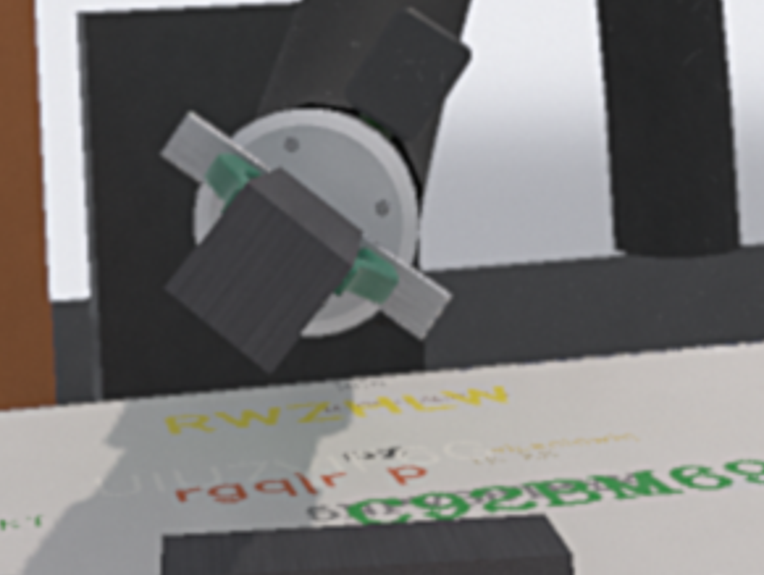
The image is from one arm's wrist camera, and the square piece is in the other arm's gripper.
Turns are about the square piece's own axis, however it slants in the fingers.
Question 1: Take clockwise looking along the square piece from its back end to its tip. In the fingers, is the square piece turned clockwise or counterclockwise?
counterclockwise
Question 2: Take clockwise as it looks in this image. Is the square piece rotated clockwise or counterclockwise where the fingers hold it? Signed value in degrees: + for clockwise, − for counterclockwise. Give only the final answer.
3
